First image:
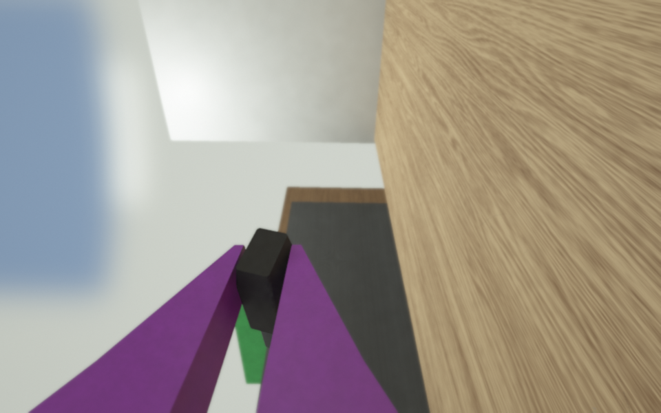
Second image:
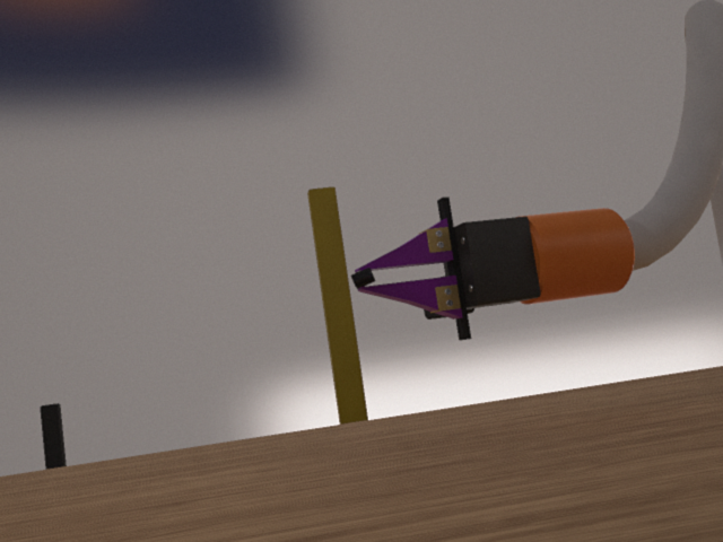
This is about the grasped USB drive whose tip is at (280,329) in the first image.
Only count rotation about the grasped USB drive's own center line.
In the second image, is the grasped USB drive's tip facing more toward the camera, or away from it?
Toward
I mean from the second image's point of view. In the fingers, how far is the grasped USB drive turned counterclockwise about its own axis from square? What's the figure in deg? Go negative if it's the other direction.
15
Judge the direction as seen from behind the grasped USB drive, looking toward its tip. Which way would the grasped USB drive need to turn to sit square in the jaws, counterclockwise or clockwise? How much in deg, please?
Counterclockwise, 15°
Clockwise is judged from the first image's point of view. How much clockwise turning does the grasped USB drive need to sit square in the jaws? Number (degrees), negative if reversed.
-15
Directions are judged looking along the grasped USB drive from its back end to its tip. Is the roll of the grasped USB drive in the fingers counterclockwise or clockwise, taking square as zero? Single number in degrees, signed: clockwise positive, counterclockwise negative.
15
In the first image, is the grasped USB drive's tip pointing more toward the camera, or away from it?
Away
